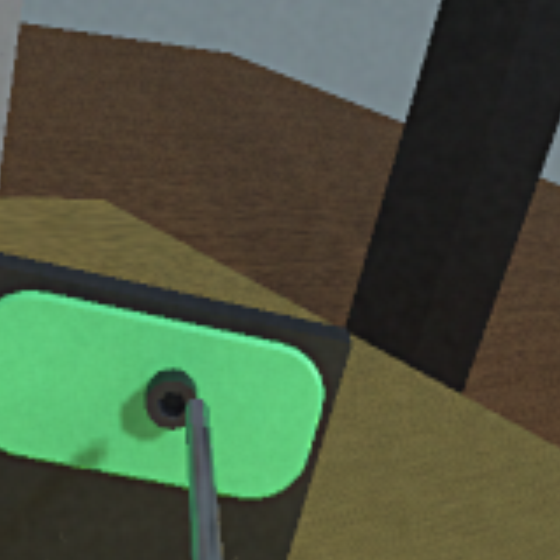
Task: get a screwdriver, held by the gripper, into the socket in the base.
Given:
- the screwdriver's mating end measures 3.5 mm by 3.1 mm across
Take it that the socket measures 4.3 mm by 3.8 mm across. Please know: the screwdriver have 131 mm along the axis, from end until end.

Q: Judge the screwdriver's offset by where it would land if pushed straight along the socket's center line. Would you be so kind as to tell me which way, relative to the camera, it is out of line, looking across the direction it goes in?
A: Toward the camera
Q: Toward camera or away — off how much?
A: 5 mm toward the camera.
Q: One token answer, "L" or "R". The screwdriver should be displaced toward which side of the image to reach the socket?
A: L
